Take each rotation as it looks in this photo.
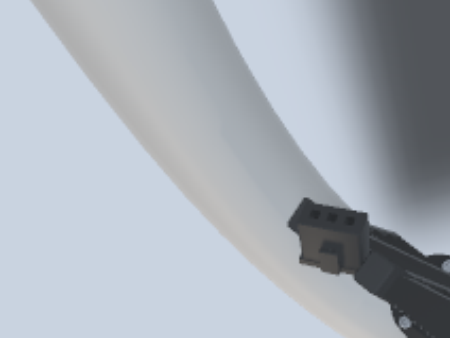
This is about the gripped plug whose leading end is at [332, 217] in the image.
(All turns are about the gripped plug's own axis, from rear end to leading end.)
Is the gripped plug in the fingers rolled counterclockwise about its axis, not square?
Yes

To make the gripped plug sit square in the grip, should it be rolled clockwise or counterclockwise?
Clockwise
